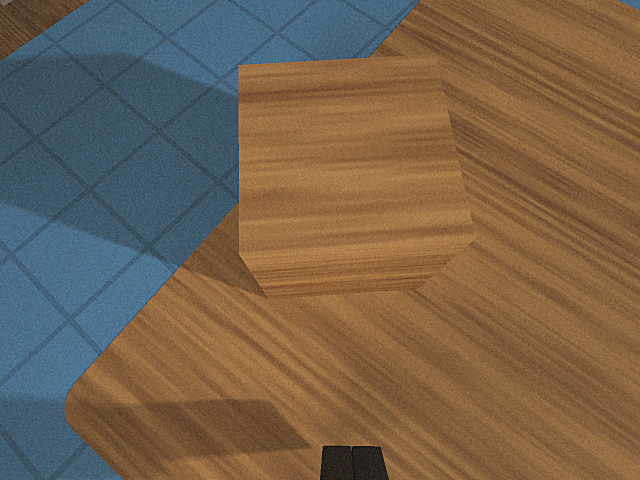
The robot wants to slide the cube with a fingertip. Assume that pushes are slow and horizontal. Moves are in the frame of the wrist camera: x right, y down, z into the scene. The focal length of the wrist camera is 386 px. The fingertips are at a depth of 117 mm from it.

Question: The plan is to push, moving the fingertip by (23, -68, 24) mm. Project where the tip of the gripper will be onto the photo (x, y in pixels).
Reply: (407, 237)

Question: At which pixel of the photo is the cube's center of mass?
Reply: (341, 192)

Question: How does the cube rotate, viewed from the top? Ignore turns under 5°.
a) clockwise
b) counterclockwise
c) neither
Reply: b

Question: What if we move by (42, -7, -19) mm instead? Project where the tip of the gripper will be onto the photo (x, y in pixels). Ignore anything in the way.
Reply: (521, 478)

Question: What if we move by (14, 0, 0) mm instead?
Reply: (396, 461)
